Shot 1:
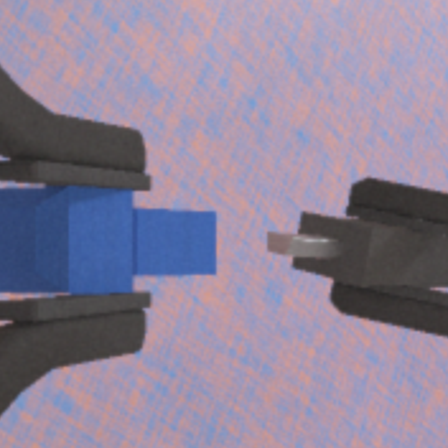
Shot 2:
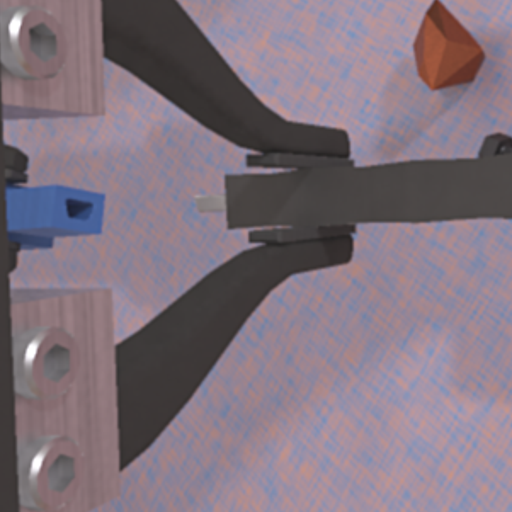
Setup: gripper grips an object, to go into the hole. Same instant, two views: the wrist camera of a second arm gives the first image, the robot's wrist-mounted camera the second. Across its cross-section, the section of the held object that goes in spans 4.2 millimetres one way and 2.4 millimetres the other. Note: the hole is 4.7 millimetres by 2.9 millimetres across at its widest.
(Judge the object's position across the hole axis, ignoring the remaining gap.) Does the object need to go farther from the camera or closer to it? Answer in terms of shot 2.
Closer to the camera, by 4.2 mm.

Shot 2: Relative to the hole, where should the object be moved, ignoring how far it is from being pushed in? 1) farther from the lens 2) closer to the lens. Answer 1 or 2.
2

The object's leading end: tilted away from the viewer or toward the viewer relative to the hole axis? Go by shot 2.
away

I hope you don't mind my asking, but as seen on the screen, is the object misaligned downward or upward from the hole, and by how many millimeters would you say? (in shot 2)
Downward, 0.8 mm

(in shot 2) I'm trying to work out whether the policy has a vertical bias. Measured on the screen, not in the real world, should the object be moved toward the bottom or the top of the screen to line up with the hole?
Top

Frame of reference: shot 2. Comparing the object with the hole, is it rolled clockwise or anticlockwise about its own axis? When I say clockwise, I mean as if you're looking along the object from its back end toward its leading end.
anticlockwise

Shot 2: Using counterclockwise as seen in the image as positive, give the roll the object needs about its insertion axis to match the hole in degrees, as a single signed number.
-11

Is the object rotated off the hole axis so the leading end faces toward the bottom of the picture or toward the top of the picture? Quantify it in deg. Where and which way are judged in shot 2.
up, 1°
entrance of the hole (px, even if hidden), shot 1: (184, 243)
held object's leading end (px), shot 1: (278, 244)
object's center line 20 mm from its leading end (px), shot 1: (371, 250)
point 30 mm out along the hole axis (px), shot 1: (342, 246)
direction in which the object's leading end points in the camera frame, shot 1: [-0.50, -0.04, -0.87]
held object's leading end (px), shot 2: (206, 203)
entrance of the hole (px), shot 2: (79, 209)
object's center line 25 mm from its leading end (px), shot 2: (333, 197)
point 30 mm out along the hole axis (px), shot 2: (220, 197)
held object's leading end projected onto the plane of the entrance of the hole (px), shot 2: (104, 212)
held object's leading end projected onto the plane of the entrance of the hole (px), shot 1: (152, 241)
